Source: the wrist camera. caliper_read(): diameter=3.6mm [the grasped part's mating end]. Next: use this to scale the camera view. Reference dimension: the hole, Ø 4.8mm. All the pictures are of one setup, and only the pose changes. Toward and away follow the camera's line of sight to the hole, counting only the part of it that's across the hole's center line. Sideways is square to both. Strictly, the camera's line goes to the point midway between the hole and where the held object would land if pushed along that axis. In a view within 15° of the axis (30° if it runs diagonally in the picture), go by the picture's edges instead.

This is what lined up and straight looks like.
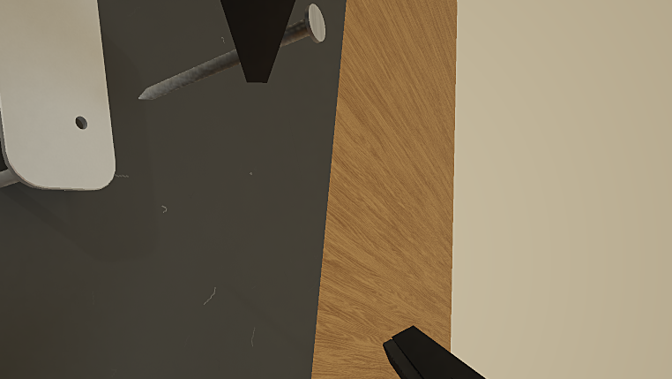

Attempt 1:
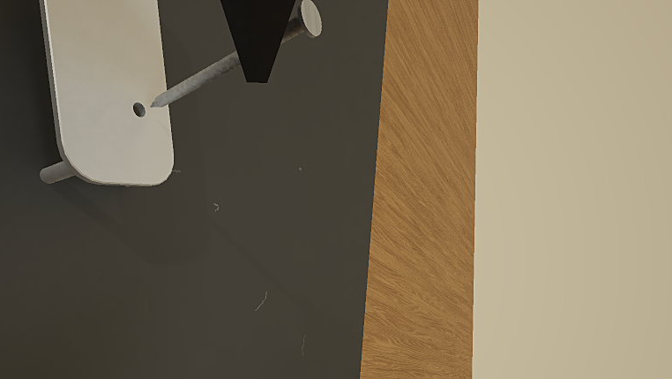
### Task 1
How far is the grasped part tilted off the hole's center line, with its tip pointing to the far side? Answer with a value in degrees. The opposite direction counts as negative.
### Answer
+2
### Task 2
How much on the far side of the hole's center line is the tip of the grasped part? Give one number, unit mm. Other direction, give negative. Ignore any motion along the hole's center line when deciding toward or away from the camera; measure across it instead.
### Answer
+3.0
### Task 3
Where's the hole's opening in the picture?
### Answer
(139, 109)

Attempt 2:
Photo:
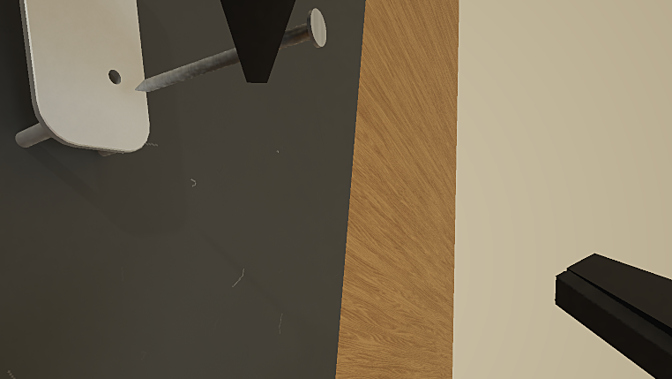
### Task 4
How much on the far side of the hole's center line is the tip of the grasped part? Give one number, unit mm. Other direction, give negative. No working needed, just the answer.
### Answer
-5.2
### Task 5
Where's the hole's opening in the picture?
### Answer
(114, 77)

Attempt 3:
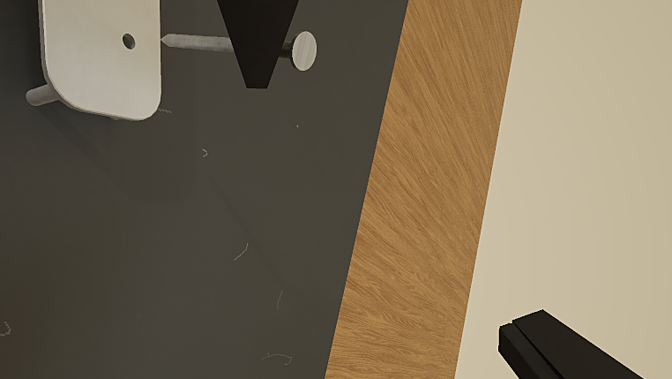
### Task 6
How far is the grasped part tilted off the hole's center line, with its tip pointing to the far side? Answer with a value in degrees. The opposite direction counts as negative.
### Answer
+14
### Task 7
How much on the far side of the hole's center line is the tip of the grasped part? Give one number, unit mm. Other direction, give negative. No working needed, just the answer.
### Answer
+5.5
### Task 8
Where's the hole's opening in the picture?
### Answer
(129, 41)

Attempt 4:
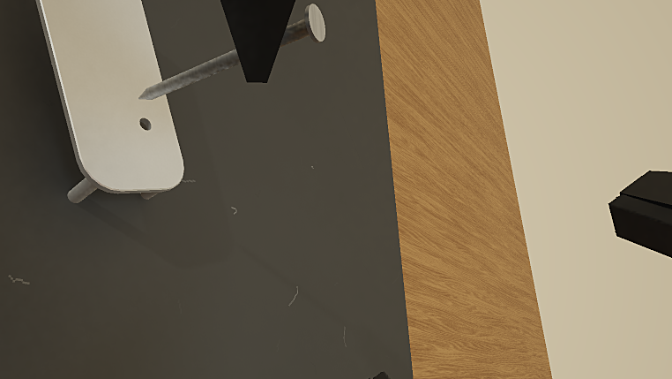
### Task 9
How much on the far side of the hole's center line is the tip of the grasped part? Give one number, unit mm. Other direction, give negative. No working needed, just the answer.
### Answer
-7.3
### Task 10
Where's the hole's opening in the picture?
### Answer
(145, 124)

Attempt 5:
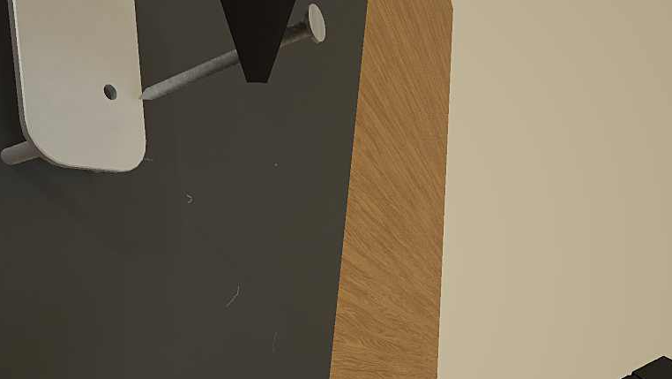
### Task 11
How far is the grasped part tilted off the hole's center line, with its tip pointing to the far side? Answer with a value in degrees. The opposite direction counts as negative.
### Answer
+1
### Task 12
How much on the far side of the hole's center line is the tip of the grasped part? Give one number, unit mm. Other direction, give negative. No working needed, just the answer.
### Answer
+5.0
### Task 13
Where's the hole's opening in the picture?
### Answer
(110, 92)

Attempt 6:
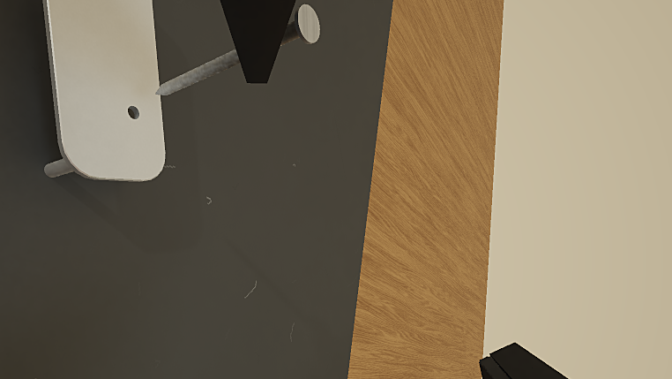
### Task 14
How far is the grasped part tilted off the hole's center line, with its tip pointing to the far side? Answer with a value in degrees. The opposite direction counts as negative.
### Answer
+5
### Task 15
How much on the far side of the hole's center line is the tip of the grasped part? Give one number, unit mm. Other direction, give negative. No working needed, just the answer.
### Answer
-1.0
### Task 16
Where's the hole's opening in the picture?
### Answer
(133, 112)

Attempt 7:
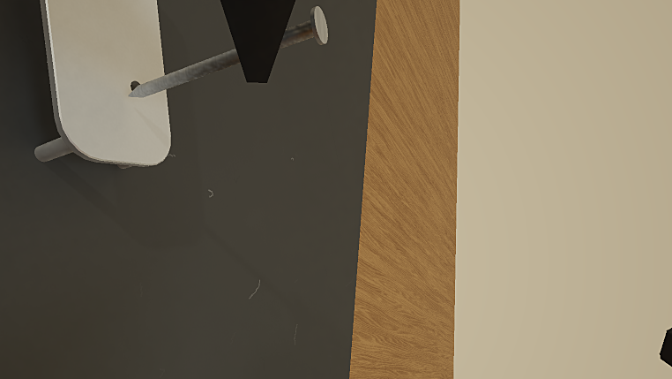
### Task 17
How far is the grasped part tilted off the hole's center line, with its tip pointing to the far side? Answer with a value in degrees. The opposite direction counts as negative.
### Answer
-5
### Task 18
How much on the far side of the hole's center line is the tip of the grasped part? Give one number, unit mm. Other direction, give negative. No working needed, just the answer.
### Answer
-6.4
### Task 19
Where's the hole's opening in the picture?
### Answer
(136, 88)
